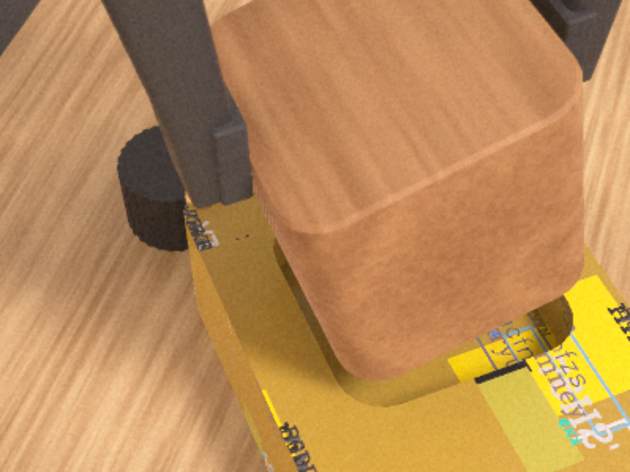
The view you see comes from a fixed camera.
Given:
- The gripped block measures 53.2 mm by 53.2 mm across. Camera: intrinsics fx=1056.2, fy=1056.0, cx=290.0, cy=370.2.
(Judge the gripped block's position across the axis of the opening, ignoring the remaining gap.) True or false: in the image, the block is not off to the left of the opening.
False
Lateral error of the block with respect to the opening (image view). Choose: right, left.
Left
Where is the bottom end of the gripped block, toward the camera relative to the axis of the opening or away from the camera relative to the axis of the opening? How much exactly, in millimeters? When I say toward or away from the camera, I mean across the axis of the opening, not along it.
toward, 2.2 mm
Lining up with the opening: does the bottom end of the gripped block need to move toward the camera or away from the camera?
away
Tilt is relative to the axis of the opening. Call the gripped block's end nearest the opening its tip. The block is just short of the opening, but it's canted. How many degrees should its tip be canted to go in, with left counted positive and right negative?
+12°
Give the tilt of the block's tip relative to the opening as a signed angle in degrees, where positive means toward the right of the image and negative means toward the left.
+12°
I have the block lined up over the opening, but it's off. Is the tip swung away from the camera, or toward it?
Away from the camera.
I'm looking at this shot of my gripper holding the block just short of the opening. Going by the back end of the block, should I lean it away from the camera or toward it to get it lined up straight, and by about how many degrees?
Away from the camera, 8°
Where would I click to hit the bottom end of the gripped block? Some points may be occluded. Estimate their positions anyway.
(420, 241)
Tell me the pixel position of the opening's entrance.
(419, 280)
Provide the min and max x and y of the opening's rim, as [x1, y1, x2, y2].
[259, 160, 591, 420]
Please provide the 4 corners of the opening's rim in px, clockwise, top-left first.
(259, 228), (473, 160), (591, 336), (356, 420)
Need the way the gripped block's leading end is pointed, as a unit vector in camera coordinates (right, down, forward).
[0.24, 0.44, 0.86]
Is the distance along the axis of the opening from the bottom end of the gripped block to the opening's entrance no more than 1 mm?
no
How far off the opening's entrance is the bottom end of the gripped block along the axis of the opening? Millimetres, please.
16.0 mm
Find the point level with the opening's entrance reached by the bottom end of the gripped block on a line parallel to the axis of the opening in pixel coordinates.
(413, 287)
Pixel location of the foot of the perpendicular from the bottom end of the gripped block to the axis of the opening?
(426, 233)
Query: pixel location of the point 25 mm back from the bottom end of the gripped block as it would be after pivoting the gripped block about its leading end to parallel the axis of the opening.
(433, 156)
